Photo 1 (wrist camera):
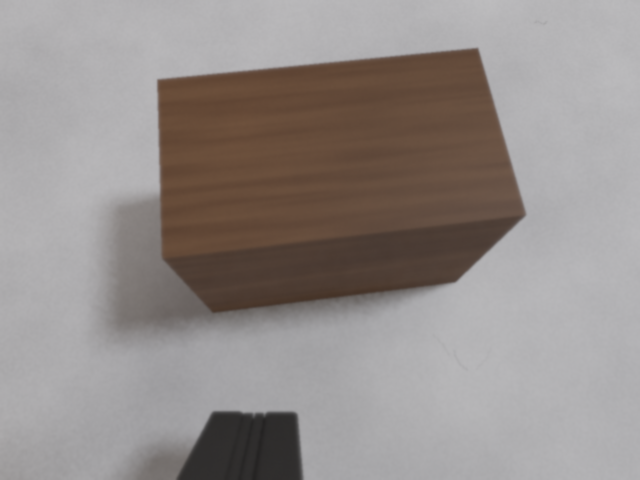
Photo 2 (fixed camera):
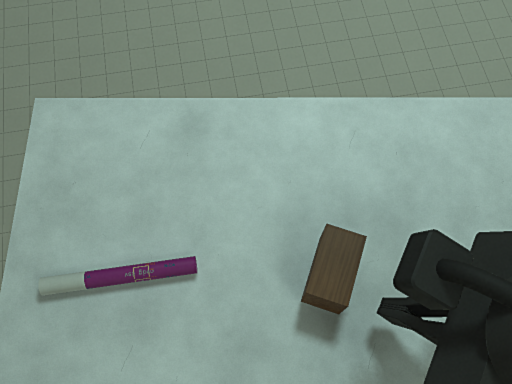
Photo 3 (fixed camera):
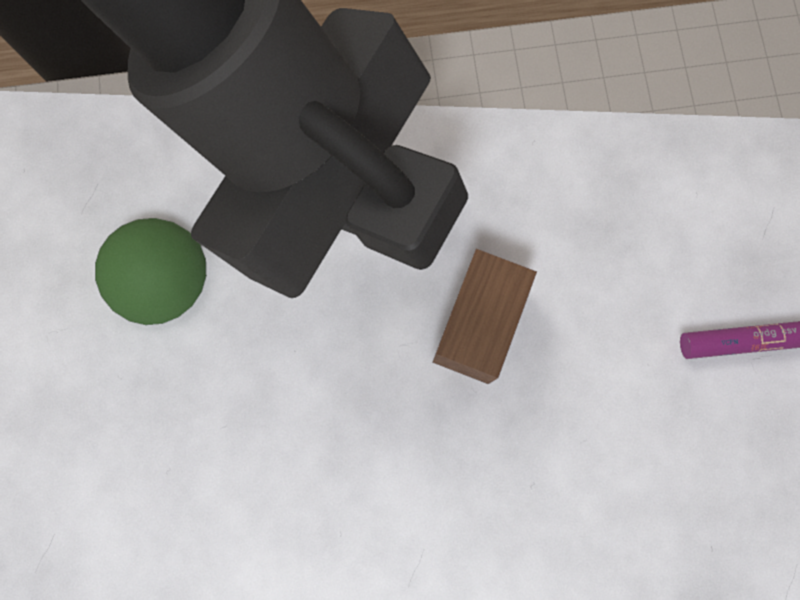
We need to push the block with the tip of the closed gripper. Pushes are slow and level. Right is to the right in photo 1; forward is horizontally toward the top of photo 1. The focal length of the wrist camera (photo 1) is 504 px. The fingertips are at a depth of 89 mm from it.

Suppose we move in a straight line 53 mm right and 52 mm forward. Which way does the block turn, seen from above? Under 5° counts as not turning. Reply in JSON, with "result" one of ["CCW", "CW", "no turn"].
{"result": "CCW"}
